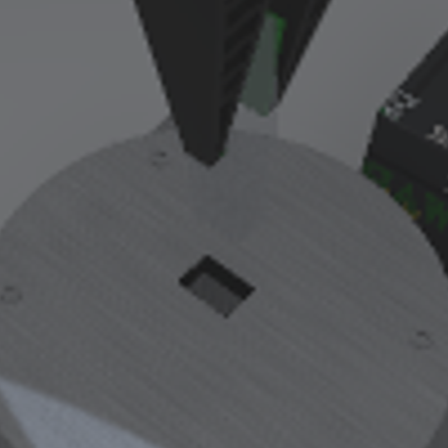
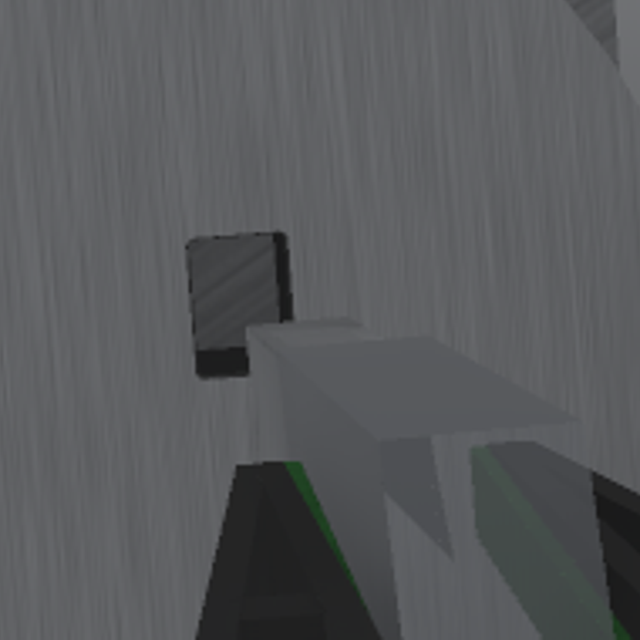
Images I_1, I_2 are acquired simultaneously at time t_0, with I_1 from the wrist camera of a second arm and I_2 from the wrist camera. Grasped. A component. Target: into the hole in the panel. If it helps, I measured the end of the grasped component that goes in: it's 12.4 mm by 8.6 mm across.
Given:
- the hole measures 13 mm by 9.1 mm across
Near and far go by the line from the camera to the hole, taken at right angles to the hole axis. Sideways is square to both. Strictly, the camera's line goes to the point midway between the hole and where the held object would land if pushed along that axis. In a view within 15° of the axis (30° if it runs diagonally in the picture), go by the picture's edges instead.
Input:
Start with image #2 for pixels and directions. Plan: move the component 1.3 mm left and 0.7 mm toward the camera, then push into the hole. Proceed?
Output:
Not yet. Swing the component's back end 5° left and 10° away from the camera, pivoting on its tip. Then make that move, and guide it straight in.
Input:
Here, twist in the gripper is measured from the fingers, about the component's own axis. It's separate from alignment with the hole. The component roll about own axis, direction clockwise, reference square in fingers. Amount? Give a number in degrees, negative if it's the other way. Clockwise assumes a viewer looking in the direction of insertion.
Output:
0
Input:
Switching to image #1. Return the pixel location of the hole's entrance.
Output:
(216, 285)
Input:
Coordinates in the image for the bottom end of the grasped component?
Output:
(231, 218)
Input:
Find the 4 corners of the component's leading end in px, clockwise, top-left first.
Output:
(194, 218), (220, 193), (268, 218), (241, 243)
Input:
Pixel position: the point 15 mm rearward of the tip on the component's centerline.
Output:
(227, 160)
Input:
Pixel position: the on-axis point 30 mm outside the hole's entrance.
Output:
(229, 197)
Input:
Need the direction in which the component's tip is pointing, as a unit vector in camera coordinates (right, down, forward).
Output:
[0.17, 0.58, 0.79]
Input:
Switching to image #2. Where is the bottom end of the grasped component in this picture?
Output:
(305, 400)
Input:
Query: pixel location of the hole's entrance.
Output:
(241, 305)
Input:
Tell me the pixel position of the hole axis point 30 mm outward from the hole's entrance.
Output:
(307, 443)
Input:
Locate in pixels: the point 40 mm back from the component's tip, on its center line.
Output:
(465, 558)
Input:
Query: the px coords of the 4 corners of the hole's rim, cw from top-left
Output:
(188, 241), (284, 233), (295, 369), (199, 377)
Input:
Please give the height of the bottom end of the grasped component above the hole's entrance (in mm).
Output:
22.1 mm
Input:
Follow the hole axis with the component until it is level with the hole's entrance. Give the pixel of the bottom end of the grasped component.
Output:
(257, 305)
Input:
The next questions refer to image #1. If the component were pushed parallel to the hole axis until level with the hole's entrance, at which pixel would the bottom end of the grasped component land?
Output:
(221, 281)
